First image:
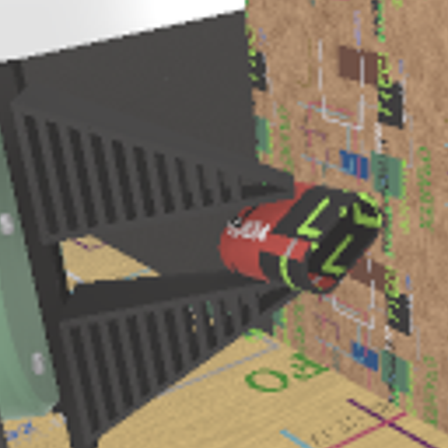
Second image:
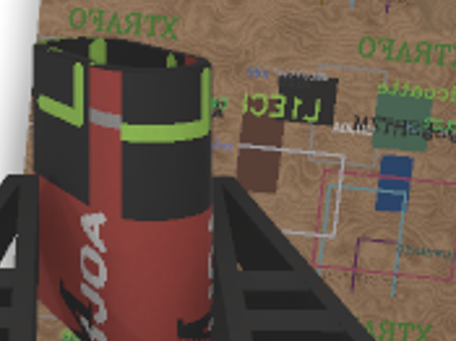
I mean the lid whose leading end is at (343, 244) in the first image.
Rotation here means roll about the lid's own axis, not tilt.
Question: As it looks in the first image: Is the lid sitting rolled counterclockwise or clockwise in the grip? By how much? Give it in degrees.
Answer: counterclockwise, 27°

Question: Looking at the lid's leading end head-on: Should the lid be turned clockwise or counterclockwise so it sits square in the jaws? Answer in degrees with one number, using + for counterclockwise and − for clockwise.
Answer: -27

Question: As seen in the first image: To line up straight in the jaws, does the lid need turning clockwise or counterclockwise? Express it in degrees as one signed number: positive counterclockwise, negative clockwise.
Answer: -27

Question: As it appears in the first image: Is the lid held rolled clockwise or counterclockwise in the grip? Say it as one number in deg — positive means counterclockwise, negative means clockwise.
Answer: 27
